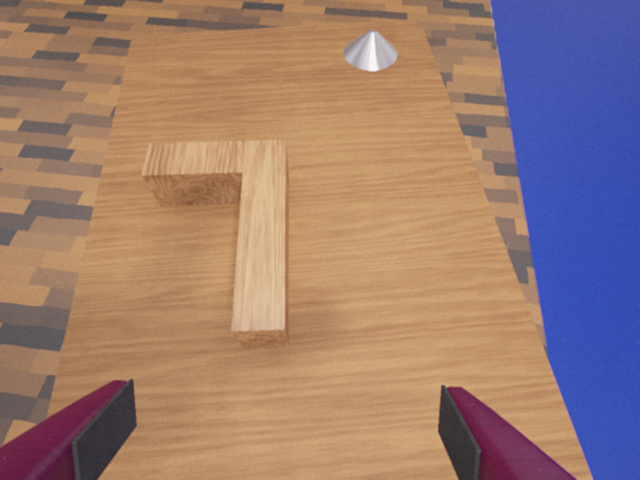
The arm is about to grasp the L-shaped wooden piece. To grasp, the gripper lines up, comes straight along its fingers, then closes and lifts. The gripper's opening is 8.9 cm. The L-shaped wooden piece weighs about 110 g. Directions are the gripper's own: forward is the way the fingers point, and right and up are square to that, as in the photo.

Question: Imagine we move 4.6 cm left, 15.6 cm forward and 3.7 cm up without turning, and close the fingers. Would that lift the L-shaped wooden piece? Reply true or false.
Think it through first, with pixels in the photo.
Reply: Open fingertips: (172, 214) and (306, 216)
Their height above the table: 1.2 cm
Way in: clear.
The fingers overlap it by 3.5 cm from their tips.
Width at the pads: 2.6 cm
Once gripped, the pads press on it head-on.
Weight: about 110 g
Center of mass: (243, 214)
The pads can hold that.
Answer: true

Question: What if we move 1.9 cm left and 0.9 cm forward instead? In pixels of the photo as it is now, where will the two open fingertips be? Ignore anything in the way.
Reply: (88, 384) and (369, 389)

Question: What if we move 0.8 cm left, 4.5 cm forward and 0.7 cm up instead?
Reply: (166, 321) and (387, 325)

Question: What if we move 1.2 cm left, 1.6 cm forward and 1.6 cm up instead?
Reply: (119, 328) and (392, 333)

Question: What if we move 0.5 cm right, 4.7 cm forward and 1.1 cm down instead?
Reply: (202, 360) and (417, 364)

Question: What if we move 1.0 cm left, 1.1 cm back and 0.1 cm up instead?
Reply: (79, 421) and (413, 427)

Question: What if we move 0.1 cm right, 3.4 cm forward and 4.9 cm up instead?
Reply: (172, 222) and (423, 226)

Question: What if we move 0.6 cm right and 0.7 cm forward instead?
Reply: (166, 388) and (452, 393)
